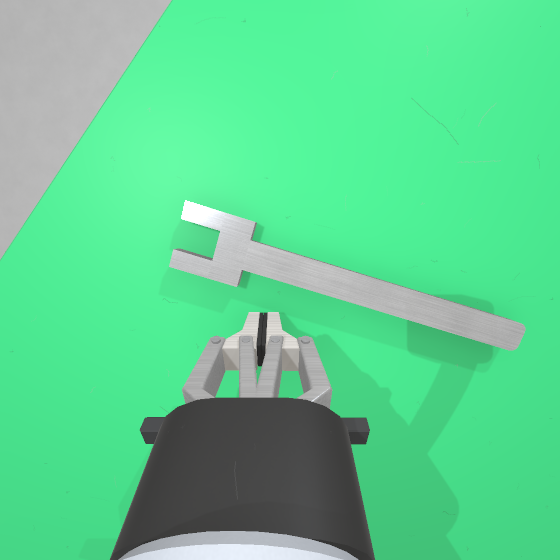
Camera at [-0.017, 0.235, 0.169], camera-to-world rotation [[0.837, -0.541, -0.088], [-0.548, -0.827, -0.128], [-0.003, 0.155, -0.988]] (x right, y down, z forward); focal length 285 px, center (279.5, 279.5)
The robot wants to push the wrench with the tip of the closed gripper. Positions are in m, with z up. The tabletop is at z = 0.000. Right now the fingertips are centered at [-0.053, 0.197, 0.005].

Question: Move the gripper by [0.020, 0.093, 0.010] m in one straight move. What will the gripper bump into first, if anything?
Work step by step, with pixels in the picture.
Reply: Path of the gripper's tip: [264, 322] to [194, 162]
Height above the table: 0.005 m to 0.014 m
After 0.018 m, a finger hits the wrench at [236, 285].
Answer: The wrench
